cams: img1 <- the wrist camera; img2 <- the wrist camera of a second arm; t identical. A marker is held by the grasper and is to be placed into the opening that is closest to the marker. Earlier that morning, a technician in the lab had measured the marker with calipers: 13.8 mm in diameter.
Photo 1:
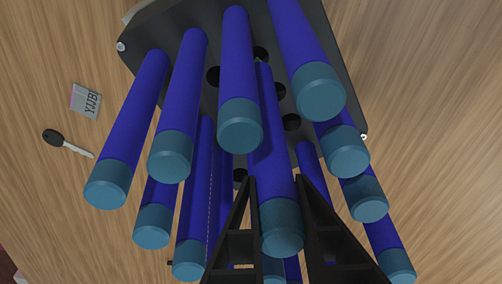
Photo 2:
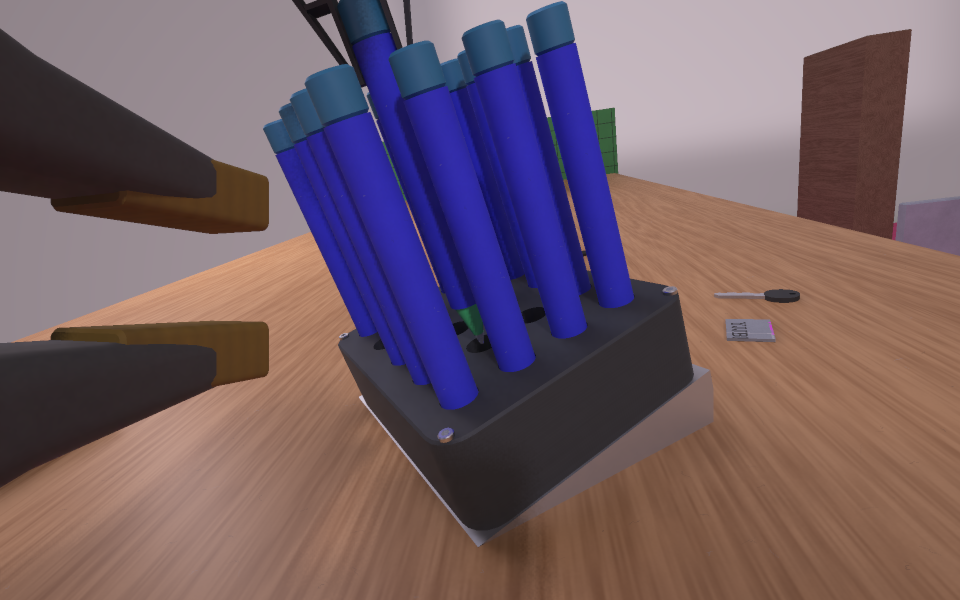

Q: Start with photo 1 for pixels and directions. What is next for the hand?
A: It's lined up and straight, so push it straight in.
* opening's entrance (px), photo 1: (256, 58)
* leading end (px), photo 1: (257, 58)
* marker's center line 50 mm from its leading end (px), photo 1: (263, 103)
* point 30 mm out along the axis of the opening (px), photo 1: (260, 82)
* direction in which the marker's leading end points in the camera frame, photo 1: [-0.03, -0.60, 0.80]
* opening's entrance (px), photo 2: (482, 343)
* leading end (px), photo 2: (482, 343)
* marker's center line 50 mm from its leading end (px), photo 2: (440, 228)
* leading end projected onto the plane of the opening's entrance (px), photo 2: (482, 343)
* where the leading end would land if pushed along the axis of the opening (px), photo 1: (257, 58)
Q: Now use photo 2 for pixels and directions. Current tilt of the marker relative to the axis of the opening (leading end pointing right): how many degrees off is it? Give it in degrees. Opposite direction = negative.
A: 0
